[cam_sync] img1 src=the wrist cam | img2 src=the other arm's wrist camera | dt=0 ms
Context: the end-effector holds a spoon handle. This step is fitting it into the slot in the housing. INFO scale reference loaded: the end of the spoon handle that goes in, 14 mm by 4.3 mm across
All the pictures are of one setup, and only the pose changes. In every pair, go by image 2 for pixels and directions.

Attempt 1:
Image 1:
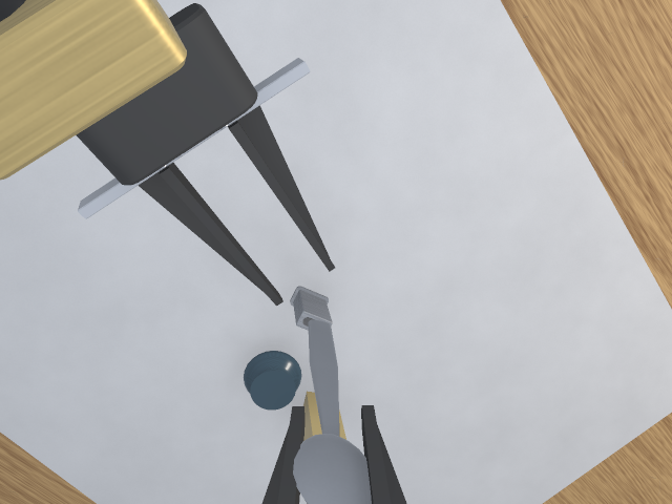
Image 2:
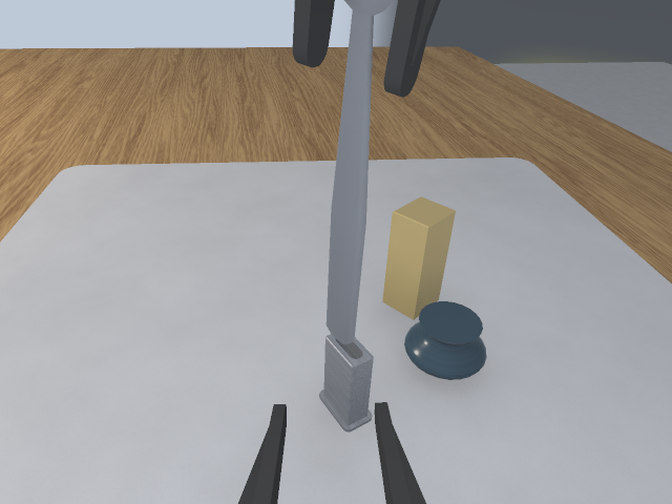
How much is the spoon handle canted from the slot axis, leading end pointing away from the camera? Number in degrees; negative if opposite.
6.6
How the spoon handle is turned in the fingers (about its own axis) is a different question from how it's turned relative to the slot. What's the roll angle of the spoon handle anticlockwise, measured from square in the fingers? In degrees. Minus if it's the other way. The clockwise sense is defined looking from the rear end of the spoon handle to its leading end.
-14.6
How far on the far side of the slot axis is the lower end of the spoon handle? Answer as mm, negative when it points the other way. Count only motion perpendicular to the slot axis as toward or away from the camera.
-2.6

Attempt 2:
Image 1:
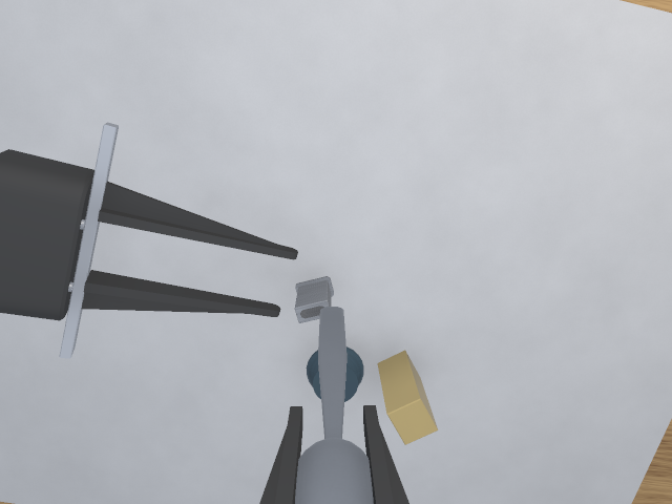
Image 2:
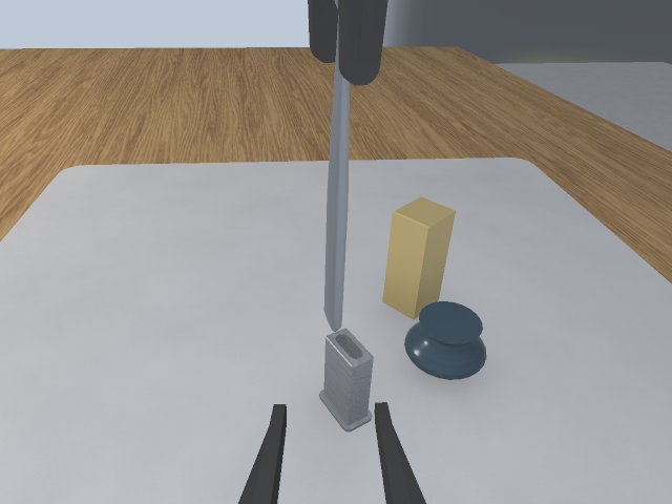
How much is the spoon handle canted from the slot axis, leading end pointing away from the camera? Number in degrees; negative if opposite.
0.0
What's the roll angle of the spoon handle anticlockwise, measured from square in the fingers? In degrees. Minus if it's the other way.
0.0
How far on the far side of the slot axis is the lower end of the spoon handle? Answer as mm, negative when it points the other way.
9.4
